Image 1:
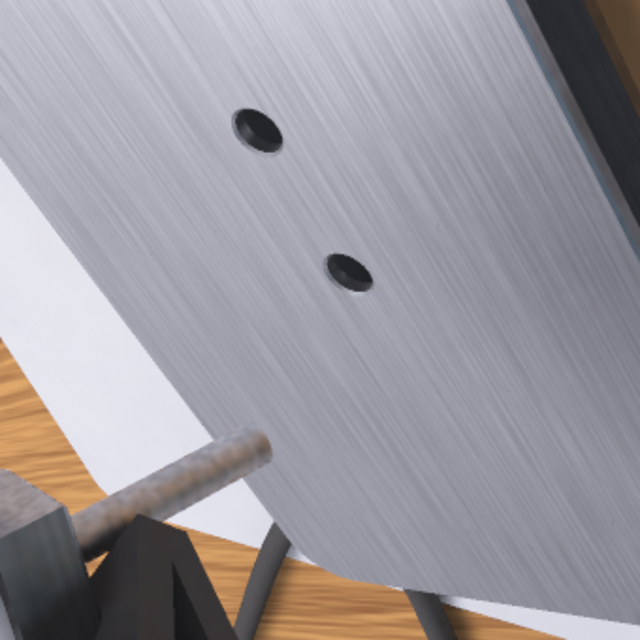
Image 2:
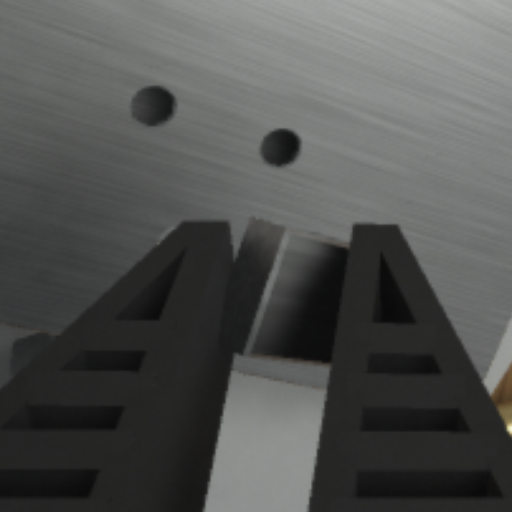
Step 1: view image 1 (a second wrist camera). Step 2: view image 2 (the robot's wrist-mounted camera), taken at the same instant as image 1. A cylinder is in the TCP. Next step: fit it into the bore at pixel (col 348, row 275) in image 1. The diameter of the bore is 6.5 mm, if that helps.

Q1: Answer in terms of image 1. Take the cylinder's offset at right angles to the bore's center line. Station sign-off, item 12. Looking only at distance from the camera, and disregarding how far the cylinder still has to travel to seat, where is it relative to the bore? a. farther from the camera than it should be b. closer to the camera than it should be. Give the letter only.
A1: b
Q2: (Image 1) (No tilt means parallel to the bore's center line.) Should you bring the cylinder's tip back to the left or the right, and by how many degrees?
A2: The left, 25°
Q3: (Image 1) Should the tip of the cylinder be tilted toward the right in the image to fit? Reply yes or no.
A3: no
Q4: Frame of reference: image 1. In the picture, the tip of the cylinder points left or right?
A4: right
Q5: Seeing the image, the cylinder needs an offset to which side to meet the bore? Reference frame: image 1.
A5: The left
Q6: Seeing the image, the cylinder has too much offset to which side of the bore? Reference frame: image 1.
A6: The right
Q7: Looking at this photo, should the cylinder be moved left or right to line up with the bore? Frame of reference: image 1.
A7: It should be moved left.
